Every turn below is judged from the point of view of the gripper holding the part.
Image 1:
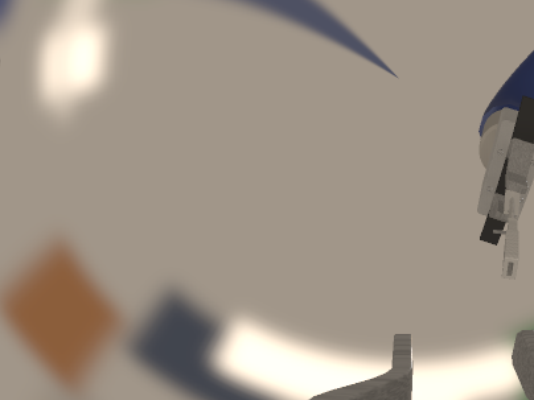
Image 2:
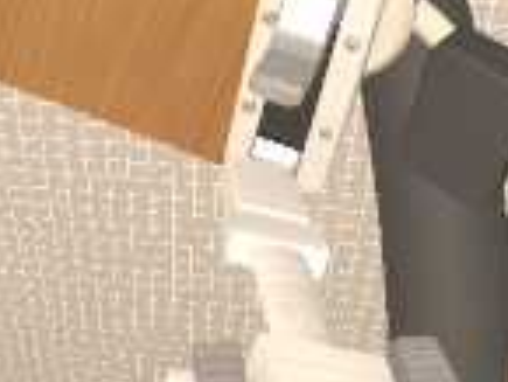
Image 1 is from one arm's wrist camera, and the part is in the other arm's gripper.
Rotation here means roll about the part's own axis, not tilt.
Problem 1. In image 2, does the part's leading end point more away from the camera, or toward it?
Away
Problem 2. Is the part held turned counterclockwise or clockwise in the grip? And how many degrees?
14° clockwise
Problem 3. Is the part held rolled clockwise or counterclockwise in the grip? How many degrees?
14° clockwise
